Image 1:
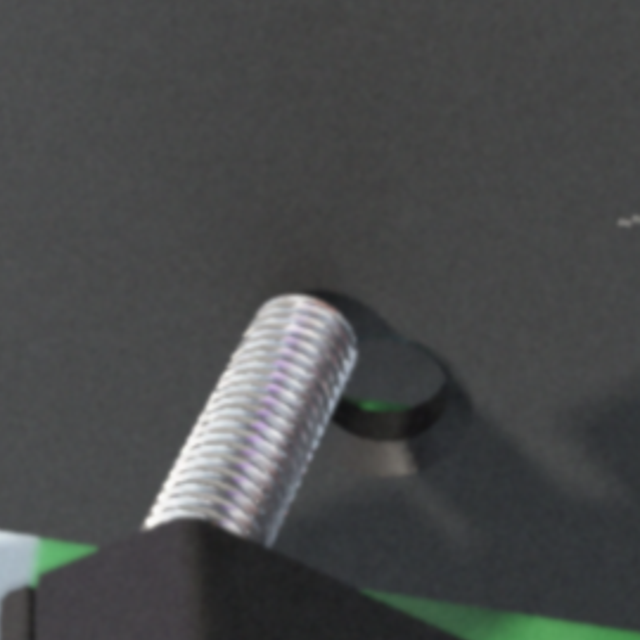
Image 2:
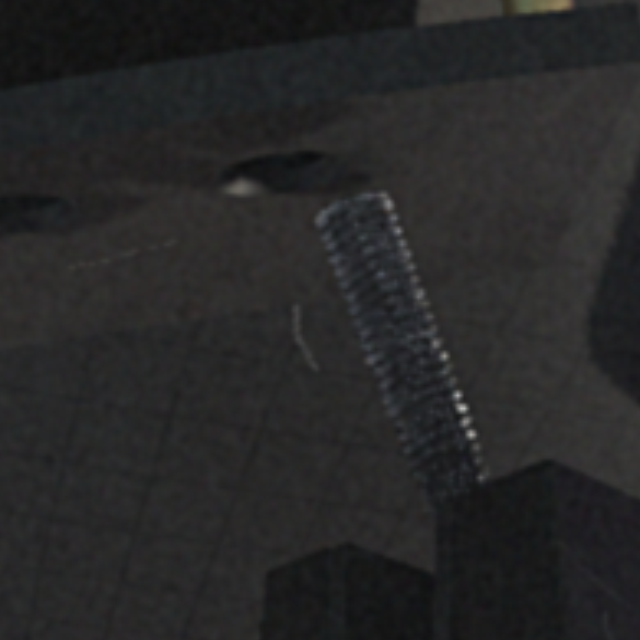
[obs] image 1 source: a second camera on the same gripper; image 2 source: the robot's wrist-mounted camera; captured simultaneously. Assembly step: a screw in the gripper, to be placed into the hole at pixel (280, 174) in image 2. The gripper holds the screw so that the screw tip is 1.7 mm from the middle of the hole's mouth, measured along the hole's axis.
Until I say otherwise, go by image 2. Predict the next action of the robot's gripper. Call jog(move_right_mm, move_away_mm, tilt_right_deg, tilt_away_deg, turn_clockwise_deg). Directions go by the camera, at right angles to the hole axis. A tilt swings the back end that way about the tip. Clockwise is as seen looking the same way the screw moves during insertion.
jog(-4.9, -5.1, -11, 1, 0)
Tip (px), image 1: [305, 337]
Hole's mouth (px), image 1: [381, 406]
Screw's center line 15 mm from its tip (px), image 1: [218, 513]
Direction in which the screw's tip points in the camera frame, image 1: [0.35, -0.56, 0.75]
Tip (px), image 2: [350, 205]
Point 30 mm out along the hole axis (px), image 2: [337, 588]
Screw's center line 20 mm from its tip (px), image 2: [440, 451]
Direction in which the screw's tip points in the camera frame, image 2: [-0.35, -0.93, 0.14]
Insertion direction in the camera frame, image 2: [-0.16, -0.98, 0.15]
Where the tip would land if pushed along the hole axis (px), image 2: [348, 185]
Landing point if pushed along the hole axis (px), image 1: [307, 319]
